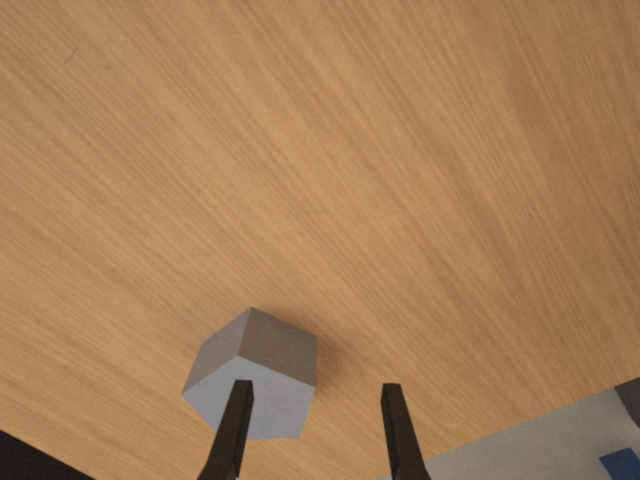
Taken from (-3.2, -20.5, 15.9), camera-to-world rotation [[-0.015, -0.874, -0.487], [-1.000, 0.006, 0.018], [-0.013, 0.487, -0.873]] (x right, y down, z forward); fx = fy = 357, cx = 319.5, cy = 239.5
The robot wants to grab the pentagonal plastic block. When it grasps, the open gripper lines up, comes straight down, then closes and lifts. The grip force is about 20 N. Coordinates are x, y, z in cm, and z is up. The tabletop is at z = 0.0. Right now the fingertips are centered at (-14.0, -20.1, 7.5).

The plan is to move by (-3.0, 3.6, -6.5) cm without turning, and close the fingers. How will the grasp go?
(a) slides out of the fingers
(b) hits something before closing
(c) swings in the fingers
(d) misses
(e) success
a

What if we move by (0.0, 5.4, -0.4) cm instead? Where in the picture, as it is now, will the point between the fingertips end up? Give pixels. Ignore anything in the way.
(169, 380)

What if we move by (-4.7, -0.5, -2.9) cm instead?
(329, 404)
